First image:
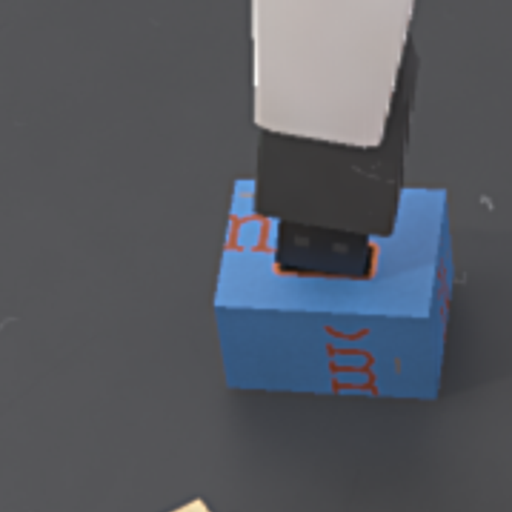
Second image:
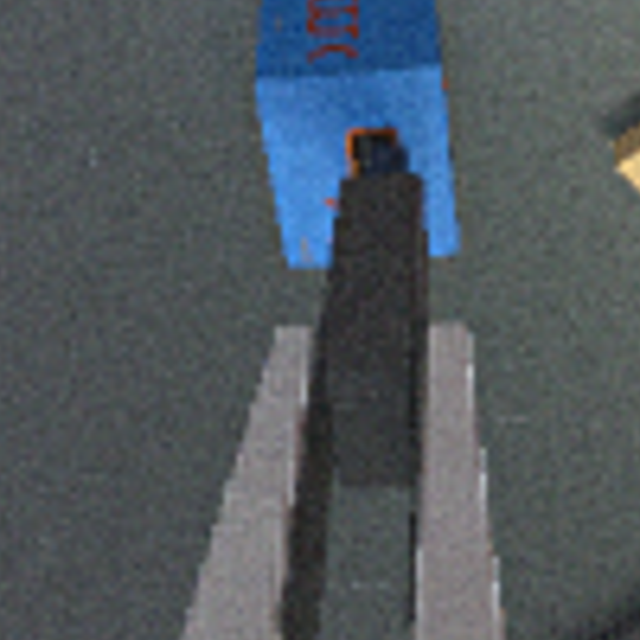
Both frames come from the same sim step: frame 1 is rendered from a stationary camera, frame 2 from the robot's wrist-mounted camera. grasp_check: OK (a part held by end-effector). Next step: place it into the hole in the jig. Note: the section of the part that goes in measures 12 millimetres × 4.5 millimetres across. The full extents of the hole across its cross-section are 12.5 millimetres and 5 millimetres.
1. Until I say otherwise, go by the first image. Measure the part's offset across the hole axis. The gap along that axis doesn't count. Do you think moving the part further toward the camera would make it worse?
Yes
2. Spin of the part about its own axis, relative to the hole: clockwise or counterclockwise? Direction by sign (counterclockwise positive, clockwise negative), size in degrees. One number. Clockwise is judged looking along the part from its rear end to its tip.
-2
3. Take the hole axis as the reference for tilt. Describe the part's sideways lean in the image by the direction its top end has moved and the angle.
Right, 9°
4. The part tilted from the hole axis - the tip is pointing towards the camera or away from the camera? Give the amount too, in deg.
Towards, 1°
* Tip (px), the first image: (320, 258)
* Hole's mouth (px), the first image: (326, 258)
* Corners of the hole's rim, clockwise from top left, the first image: (282, 241), (374, 246), (370, 276), (277, 271)
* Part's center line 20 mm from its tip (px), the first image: (331, 163)
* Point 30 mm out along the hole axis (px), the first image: (307, 120)
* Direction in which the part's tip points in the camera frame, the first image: [-0.11, 0.68, 0.73]
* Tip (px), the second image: (391, 186)
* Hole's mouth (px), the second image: (376, 173)
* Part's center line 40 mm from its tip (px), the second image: (373, 402)
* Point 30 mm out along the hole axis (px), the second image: (381, 354)
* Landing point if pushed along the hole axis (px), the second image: (390, 174)
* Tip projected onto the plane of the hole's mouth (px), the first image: (322, 268)
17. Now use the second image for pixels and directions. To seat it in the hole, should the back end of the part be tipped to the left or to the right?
right
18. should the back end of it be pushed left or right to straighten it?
right
